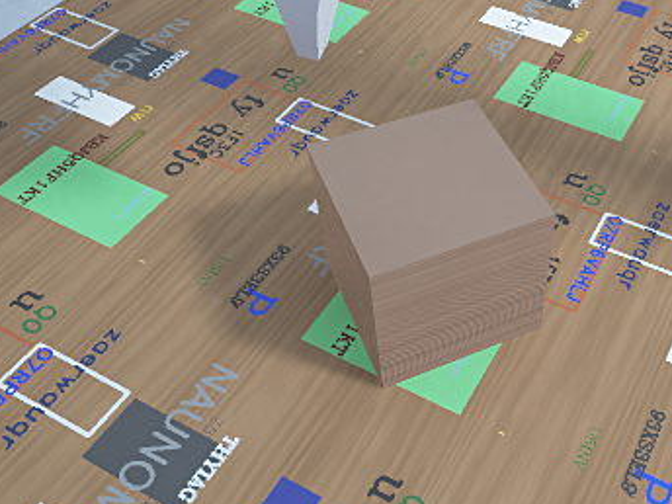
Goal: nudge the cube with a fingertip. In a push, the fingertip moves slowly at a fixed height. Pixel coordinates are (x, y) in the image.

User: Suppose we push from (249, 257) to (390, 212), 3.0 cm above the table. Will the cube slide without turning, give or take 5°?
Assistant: No.

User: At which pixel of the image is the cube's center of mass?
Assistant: (429, 240)

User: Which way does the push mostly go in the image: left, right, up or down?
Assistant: right
